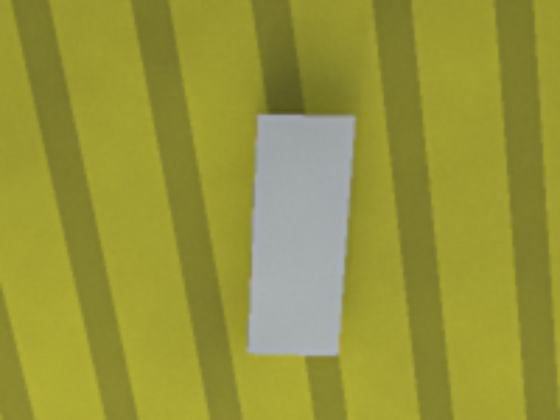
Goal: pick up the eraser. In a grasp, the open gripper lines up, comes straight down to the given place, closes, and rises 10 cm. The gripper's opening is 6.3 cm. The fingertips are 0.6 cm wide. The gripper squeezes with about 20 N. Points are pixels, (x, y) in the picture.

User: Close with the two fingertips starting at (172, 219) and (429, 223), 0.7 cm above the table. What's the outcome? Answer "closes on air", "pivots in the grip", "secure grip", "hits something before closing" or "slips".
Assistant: secure grip
